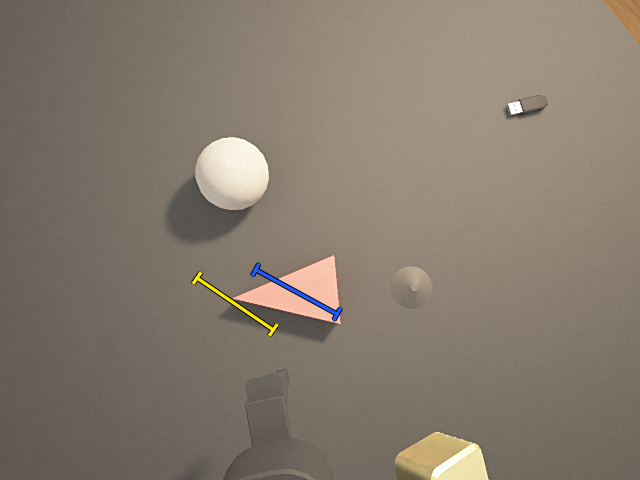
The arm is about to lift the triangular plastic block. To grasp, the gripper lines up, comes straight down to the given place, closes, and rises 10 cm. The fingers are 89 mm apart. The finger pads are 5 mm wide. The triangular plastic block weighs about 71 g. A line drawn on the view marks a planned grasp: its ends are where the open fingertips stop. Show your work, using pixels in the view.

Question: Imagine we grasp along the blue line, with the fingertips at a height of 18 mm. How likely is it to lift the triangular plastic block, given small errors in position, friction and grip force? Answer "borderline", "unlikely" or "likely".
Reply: Open fingertips: (255, 269) and (337, 314)
Way in: a finger hits the triangular plastic block at (336, 318).
Answer: unlikely
